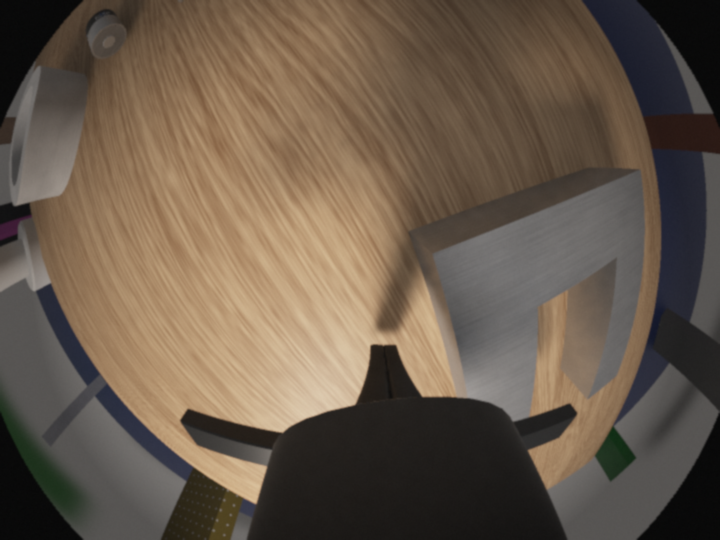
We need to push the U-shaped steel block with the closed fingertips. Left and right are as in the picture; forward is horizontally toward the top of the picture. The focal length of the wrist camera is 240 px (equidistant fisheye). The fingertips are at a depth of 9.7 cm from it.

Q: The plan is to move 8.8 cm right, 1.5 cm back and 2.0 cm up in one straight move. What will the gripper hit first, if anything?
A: The U-shaped steel block

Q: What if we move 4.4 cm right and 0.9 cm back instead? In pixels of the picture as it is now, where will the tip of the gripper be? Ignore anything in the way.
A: (473, 357)
